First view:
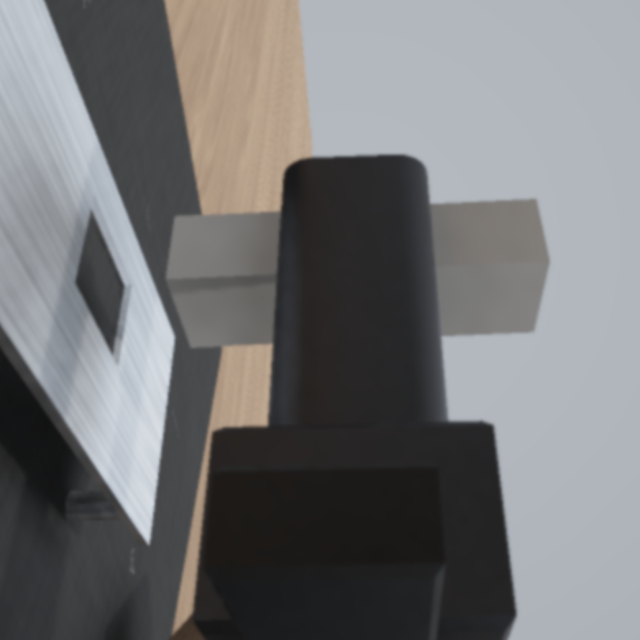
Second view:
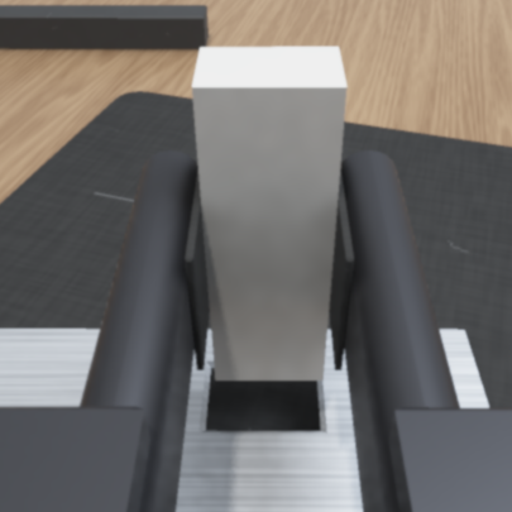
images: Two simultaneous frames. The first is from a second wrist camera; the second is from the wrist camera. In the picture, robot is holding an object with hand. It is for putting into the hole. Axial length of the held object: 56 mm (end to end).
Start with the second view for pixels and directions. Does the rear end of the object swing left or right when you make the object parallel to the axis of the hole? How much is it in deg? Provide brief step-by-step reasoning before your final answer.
Tip at (269, 353)
50 mm back along its center line: (269, 105)
If it were straight, that would be at (269, 104)
The difference has a component of 0.0 px right
At about 7.47 px/mm, that's 0.0 / 7.47 = 0.0 mm
Its rear end leans asin(0.0 / 50) = 0° that way
Final answer: 0°

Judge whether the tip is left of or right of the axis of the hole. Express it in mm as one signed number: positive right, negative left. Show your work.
Tip at (269, 353), hole at (263, 395)
Gap along the axis ≈ 11.9 mm
Pushed straight in, it lands at (269, 394)
Its miss has a component of 5.9 px right
Scale that way ≈ 5.19 px/mm
Offset = 5.9 / 5.19 = 1.1 mm
Final answer: 1.1

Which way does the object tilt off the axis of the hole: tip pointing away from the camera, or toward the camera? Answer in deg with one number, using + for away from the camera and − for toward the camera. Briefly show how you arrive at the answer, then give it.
If it were straight, the object would be seen about 41° from end-on
It's seen about 41° from end-on
Its rear end leans 41 - 41 = 0°
Final answer: 0
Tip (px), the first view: (183, 283)
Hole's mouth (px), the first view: (106, 283)
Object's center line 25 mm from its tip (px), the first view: (340, 276)
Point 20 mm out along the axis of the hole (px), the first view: (232, 277)
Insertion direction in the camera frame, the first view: [-1.00, 0.05, 0.03]
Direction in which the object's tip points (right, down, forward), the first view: [-1.00, 0.05, 0.03]
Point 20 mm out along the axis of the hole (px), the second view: (262, 322)
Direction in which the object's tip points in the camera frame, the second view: [0.01, 0.79, 0.62]
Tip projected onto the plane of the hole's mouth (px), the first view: (108, 287)
